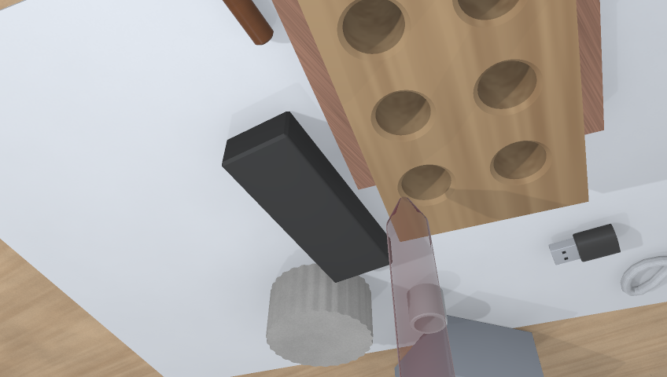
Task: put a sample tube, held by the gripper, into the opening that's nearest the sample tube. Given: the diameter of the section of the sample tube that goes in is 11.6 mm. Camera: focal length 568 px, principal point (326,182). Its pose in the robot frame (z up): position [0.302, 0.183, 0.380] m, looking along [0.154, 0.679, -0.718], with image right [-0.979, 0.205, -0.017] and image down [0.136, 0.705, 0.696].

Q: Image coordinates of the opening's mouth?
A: (426,186)
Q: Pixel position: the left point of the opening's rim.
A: (402,189)
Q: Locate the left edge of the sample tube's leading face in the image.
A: (398,201)
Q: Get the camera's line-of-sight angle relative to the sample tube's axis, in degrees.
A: 42°
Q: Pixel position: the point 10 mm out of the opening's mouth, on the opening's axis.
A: (430,210)
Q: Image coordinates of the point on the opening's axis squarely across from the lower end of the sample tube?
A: (429,204)
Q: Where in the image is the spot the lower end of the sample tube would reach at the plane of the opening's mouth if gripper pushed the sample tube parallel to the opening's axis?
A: (401,181)
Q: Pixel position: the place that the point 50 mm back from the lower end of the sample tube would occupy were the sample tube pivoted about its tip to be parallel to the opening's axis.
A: (422,361)
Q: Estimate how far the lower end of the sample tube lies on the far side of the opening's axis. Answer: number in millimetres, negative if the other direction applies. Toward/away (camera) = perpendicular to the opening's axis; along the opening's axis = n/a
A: -3.1
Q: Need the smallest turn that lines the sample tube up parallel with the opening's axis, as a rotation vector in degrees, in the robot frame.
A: [-4, 1, 0]
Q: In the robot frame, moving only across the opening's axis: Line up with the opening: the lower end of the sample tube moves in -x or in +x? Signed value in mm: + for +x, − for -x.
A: -7.0
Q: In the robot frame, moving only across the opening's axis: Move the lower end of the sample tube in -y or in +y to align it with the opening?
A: +y
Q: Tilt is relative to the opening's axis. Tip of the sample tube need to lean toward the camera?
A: Yes
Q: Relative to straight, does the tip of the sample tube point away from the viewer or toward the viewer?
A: away
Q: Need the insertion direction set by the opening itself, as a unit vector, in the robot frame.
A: [0.00, 0.00, -1.00]
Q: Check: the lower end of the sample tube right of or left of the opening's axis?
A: left
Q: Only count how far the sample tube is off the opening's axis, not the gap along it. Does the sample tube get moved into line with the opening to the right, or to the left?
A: right
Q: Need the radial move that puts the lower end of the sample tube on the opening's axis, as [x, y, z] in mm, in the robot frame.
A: [-7.0, 3.2, 0.0]
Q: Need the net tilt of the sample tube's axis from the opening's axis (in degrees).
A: 4°
